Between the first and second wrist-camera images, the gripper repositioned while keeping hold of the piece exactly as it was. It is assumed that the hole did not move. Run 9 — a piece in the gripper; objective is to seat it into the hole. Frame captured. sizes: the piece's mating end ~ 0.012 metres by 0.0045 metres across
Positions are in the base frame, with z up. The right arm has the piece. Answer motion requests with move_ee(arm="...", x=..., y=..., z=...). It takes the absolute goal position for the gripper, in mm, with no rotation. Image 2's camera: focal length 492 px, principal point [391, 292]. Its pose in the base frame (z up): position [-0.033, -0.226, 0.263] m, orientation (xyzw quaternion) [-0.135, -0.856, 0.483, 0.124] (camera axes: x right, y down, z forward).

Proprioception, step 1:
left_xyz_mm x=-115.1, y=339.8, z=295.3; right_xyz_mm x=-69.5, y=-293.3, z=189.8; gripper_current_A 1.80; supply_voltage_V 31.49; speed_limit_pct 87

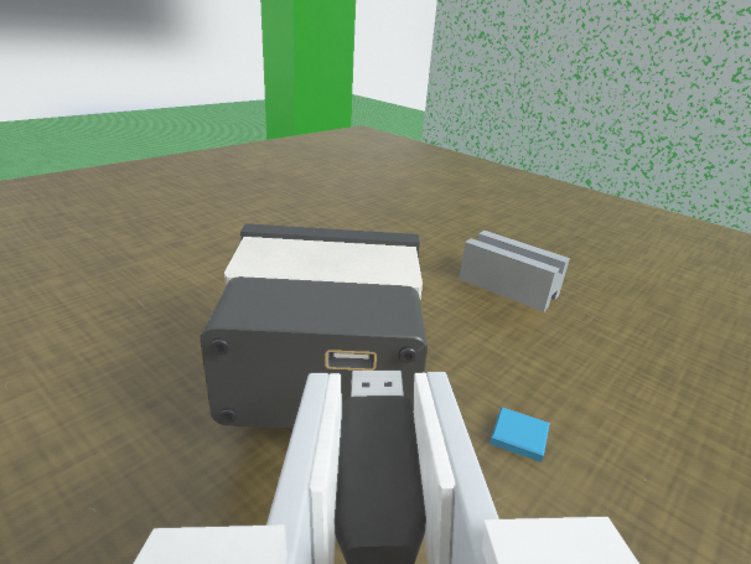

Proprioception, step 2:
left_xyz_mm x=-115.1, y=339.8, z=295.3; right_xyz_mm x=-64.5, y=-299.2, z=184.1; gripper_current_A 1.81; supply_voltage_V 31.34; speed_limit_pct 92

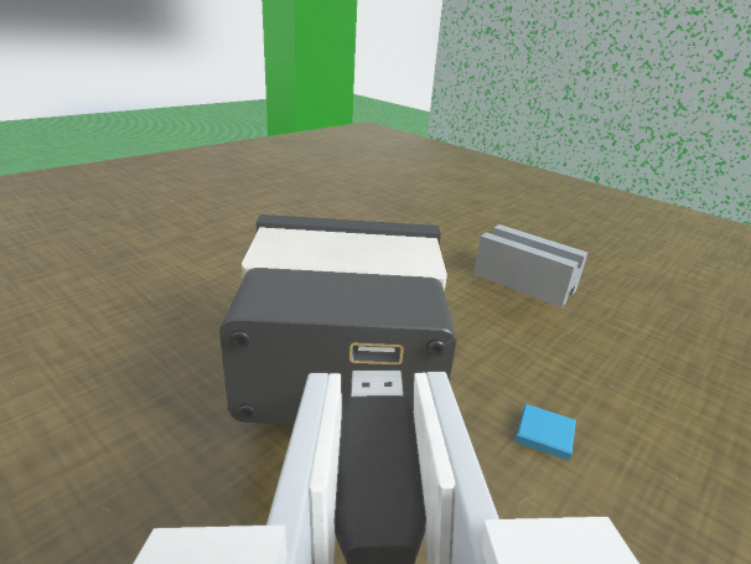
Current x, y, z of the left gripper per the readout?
x=-115.1, y=339.8, z=295.3
